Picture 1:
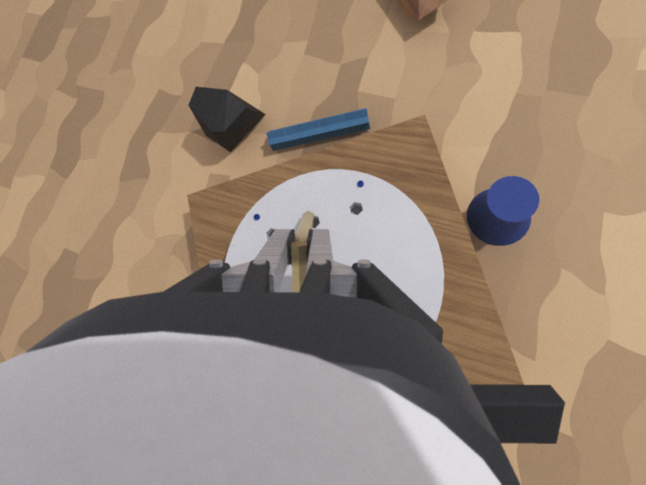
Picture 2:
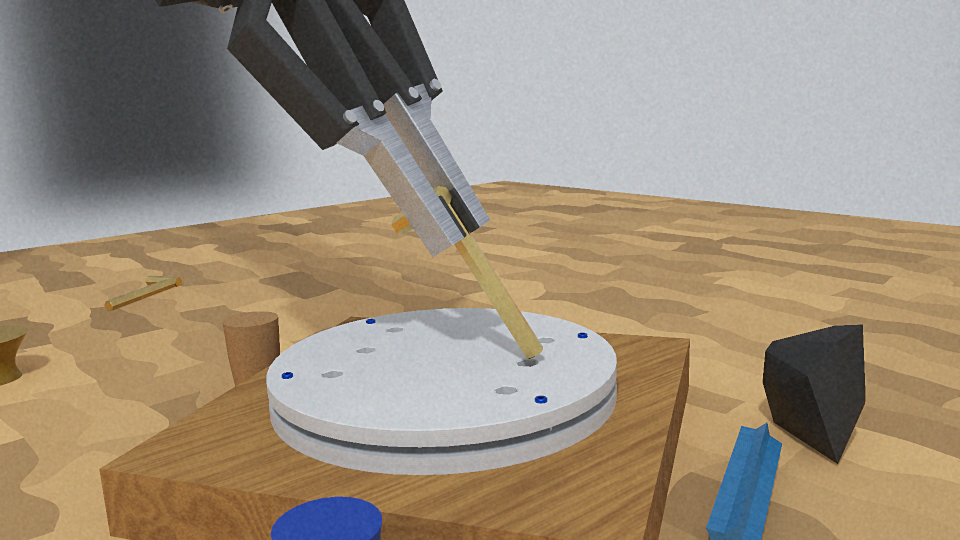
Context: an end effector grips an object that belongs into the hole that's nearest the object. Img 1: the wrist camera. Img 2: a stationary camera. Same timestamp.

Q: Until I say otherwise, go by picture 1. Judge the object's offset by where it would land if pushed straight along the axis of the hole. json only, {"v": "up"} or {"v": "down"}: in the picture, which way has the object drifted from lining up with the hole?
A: {"v": "up"}

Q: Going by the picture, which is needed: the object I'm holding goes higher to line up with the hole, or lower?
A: lower

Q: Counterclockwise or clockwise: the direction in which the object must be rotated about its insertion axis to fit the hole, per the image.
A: counterclockwise

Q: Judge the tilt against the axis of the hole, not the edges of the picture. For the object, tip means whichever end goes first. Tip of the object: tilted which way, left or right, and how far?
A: 9° to the left

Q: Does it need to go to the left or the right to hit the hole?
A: right

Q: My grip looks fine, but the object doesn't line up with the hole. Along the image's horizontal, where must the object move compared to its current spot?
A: To the right of it.

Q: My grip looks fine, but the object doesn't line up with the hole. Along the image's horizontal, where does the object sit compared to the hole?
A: To the left of it.

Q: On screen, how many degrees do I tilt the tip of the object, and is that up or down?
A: 30°, down

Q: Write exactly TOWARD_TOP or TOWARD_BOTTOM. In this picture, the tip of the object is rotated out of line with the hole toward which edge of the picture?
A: TOWARD_TOP

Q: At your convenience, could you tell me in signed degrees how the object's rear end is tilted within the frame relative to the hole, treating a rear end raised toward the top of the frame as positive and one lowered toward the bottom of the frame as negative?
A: -30°
